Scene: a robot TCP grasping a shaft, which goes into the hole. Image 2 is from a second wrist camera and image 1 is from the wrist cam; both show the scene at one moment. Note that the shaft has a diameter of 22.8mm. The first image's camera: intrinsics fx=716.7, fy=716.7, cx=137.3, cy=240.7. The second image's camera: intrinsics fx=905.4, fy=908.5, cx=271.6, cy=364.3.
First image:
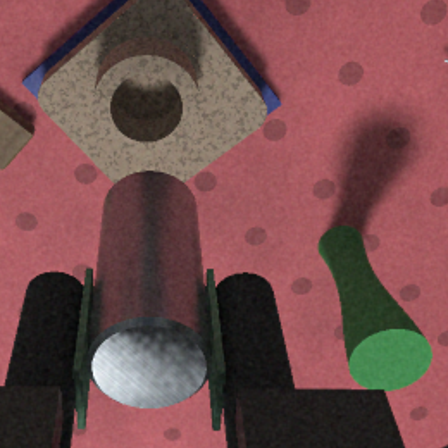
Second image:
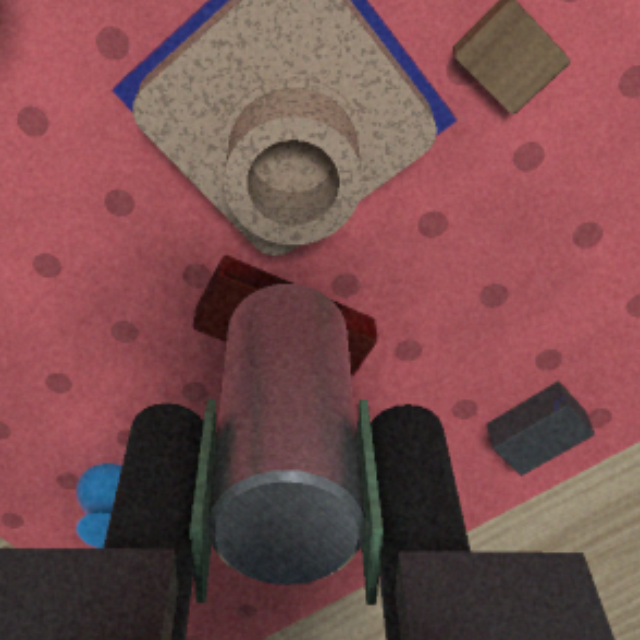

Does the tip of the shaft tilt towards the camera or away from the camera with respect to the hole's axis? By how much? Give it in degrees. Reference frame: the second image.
Away, 3°
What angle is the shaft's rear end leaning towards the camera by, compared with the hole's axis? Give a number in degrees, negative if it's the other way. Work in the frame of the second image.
3
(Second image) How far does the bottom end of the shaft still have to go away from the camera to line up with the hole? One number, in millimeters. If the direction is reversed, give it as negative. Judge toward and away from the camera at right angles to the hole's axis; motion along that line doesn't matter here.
0
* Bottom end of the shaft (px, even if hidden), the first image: [149, 209]
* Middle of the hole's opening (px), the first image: [146, 108]
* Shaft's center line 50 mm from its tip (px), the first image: [149, 353]
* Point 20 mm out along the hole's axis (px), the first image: [146, 134]
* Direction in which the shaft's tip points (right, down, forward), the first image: [0.02, -0.57, 0.82]
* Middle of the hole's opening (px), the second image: [293, 184]
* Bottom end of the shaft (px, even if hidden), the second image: [287, 332]
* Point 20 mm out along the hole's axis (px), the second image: [292, 222]
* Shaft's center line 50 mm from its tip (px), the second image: [286, 516]
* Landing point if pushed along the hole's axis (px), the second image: [289, 182]
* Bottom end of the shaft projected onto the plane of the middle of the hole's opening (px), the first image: [149, 109]
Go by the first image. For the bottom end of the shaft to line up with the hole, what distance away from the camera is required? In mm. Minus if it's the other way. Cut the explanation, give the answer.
0
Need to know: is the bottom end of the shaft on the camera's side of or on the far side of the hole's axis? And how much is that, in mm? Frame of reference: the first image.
0 mm
